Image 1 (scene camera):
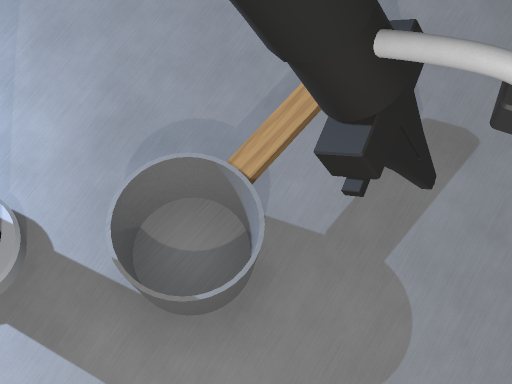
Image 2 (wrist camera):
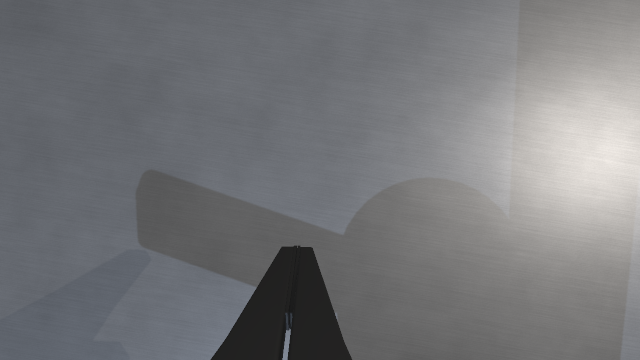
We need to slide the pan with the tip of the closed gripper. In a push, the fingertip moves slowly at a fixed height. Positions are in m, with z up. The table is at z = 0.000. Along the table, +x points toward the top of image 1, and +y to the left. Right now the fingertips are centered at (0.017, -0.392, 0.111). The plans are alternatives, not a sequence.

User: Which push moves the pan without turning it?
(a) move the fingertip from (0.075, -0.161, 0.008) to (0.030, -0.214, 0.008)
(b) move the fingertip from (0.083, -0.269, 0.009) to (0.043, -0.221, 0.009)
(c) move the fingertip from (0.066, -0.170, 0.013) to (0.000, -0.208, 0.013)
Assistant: (a)

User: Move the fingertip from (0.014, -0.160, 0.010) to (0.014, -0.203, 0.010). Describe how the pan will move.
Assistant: It slides along with almost no turn.

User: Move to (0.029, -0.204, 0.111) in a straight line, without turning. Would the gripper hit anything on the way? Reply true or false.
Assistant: false

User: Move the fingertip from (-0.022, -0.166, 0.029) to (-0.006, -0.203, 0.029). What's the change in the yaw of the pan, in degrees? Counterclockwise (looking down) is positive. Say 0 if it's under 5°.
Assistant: 0

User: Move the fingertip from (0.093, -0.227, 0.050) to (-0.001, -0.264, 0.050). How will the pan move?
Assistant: It slides, and turns clockwise by about 30° (seen from above).

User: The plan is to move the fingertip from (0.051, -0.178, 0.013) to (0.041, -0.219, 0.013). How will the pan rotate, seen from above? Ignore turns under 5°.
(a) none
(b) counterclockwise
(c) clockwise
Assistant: c

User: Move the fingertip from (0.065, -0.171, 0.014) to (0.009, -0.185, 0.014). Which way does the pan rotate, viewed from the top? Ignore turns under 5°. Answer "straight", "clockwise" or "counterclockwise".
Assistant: counterclockwise

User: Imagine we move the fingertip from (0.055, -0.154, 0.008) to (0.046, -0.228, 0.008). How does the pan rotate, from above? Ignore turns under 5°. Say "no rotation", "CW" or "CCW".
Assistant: CW

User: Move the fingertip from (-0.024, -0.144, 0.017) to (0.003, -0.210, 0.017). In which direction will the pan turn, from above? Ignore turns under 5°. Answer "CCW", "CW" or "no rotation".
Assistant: no rotation

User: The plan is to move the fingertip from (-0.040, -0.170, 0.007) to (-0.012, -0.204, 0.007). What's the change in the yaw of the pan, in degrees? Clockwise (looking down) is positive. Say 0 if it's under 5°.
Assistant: 0

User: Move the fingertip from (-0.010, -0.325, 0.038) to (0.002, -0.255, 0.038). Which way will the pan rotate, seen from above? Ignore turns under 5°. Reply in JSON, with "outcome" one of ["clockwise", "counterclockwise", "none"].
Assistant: {"outcome": "clockwise"}
